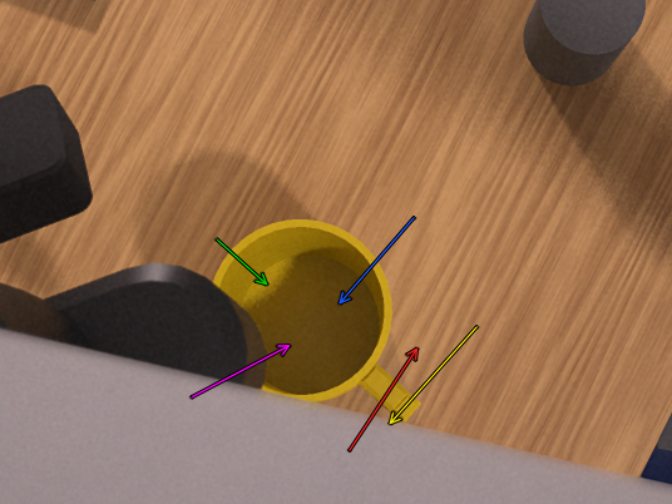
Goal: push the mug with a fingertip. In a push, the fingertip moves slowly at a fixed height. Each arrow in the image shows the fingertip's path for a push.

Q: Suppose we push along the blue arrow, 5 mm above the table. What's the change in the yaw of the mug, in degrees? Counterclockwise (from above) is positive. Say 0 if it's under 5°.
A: 0
